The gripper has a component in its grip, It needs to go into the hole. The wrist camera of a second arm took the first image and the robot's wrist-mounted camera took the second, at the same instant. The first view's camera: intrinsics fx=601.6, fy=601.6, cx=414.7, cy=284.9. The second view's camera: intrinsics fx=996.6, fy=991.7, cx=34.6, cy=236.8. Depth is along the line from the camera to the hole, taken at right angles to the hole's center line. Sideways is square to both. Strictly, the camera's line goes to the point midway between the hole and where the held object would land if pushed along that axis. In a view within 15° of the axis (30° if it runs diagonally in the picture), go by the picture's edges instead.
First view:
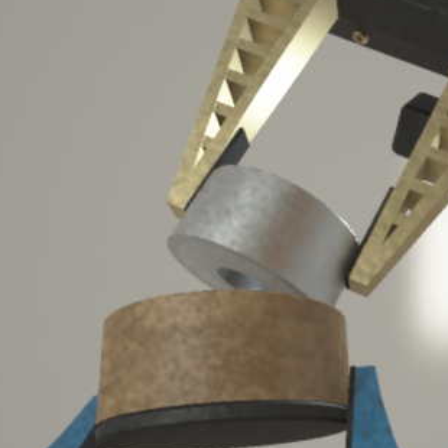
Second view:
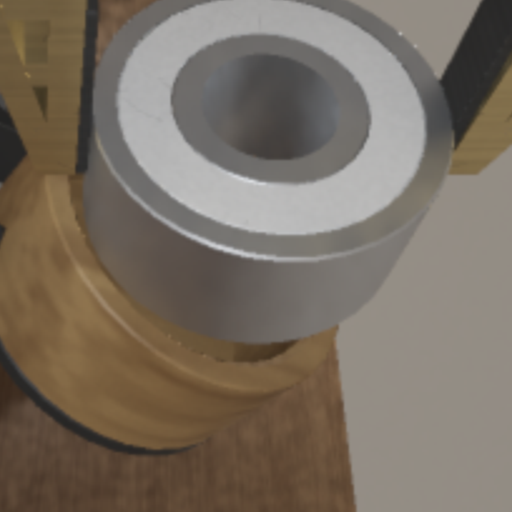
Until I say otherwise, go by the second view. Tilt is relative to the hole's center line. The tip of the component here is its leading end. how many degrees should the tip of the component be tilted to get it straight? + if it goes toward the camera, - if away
+24°
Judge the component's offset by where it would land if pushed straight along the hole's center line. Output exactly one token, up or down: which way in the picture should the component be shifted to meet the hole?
up
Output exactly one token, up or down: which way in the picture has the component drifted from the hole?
down
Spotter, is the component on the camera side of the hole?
Yes
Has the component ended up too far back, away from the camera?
No
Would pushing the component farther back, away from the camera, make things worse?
No
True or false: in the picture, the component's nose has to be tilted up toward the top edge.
True
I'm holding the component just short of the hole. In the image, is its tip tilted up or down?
Down
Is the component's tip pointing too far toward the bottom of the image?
Yes
